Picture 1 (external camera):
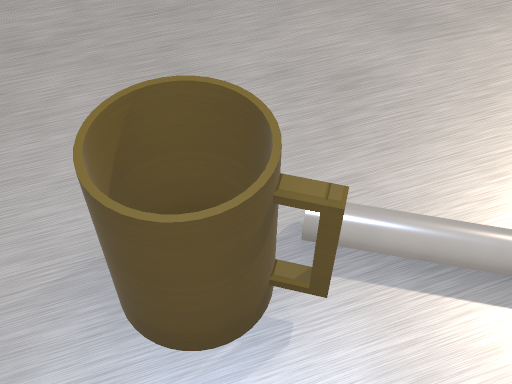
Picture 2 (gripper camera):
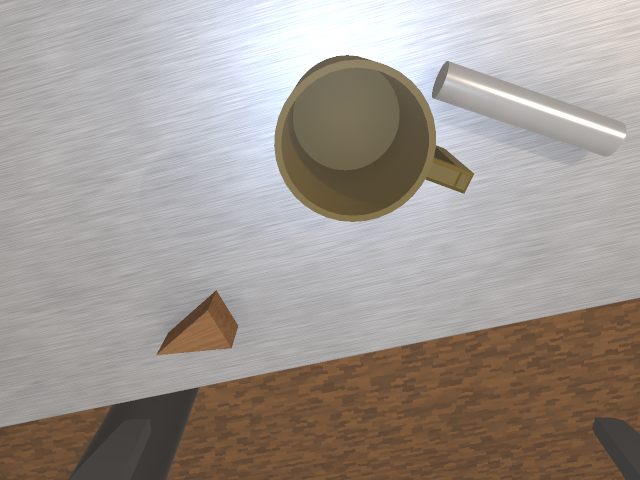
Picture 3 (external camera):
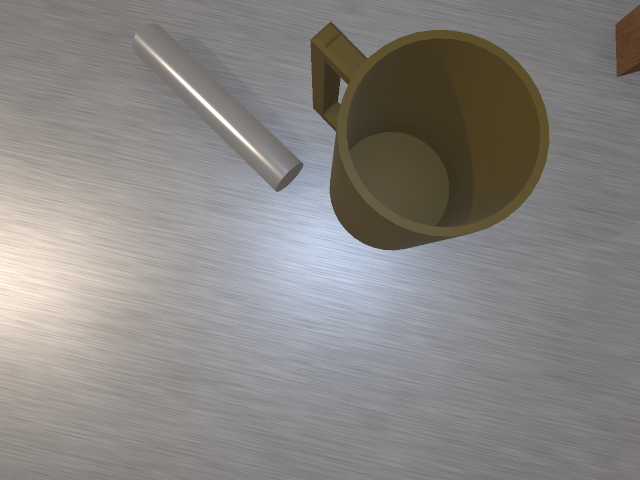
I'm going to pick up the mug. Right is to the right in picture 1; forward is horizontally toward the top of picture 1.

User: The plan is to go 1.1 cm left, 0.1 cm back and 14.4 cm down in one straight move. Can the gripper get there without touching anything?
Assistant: Yes.
